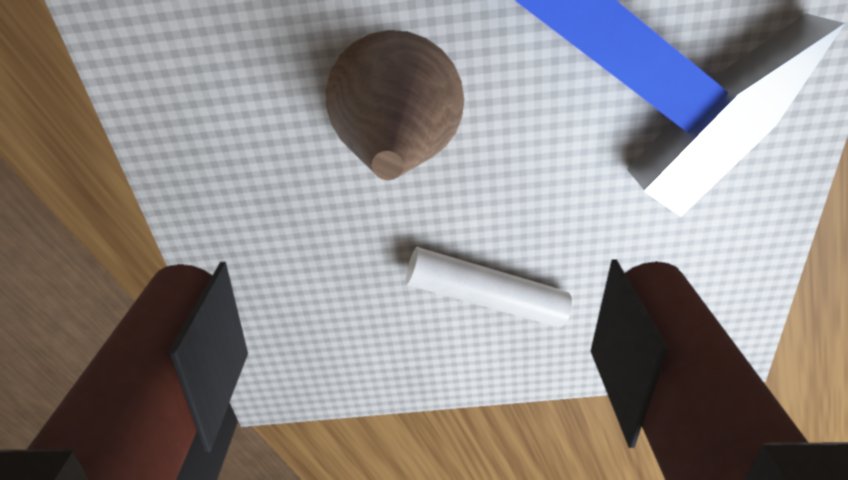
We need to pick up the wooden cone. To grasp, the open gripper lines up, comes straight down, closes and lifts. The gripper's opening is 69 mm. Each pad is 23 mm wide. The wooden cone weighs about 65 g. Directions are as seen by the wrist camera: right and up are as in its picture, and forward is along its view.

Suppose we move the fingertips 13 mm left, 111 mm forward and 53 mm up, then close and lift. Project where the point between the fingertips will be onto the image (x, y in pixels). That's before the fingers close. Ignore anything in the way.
(389, 140)

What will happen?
It's held firmly, and lifts cleanly.
